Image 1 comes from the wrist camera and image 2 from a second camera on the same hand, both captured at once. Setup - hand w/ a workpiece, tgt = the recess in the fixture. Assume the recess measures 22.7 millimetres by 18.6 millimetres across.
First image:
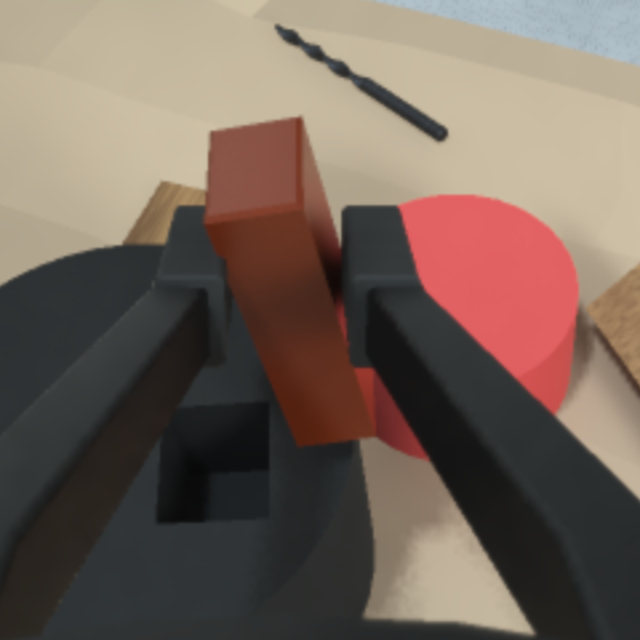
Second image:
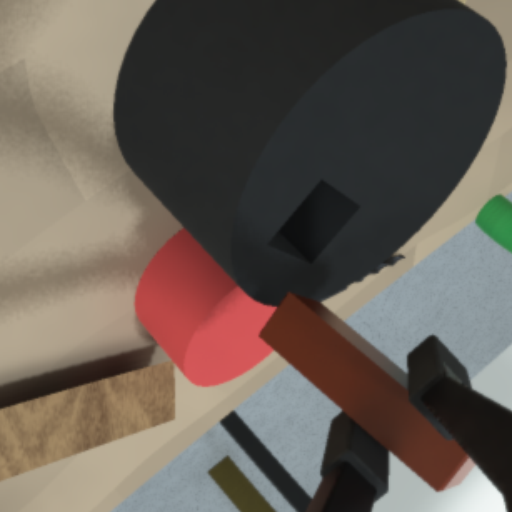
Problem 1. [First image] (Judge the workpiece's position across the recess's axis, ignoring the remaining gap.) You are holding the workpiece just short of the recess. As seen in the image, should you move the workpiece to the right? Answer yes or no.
No
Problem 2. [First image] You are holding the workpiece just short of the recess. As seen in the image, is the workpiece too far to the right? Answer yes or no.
Yes
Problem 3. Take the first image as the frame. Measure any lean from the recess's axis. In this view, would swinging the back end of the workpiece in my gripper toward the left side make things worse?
Yes
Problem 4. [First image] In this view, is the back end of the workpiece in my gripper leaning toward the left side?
Yes
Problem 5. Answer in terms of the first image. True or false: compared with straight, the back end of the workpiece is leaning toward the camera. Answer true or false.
false
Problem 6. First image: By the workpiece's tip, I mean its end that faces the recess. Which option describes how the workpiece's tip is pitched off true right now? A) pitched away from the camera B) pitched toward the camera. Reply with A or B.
B
